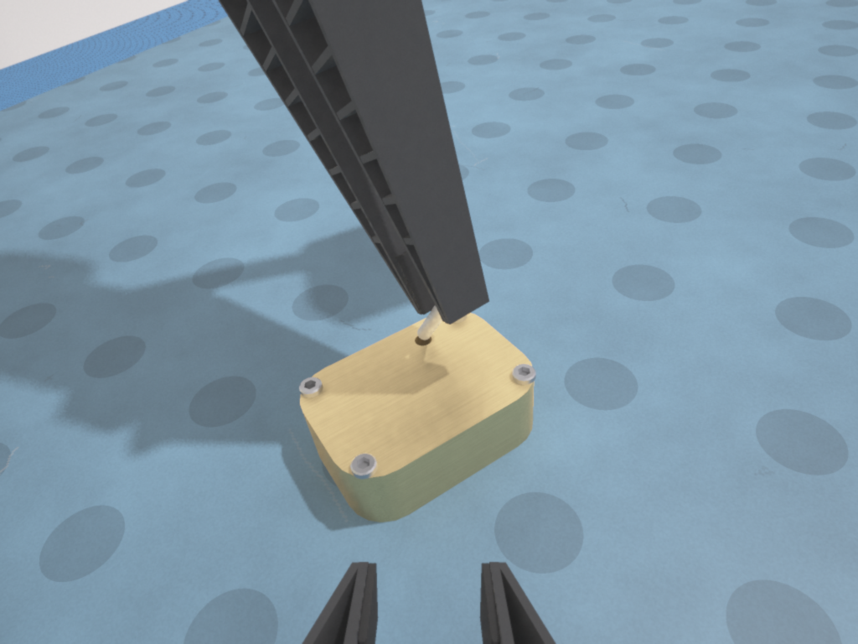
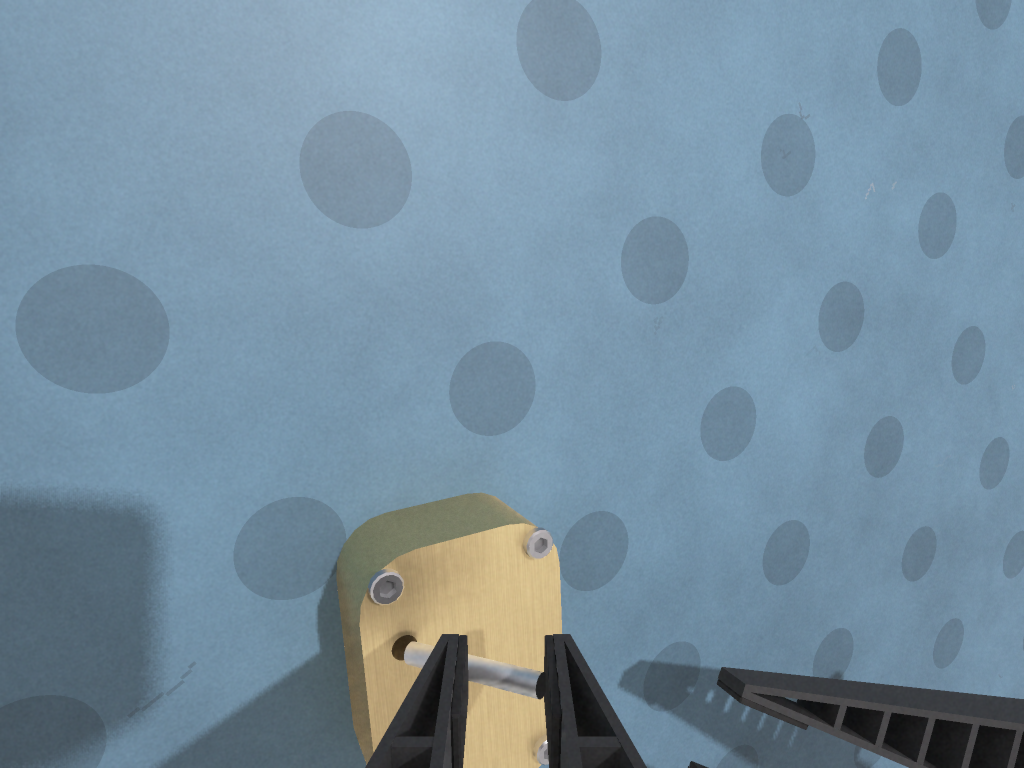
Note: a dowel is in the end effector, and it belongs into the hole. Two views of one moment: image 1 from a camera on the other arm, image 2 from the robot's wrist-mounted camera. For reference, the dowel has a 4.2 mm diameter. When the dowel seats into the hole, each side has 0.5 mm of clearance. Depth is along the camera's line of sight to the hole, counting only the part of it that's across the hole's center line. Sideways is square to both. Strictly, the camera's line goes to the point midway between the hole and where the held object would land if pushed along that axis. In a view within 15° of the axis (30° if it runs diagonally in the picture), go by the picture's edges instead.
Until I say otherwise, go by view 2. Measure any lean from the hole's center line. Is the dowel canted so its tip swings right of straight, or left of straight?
Left
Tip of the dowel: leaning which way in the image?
Left
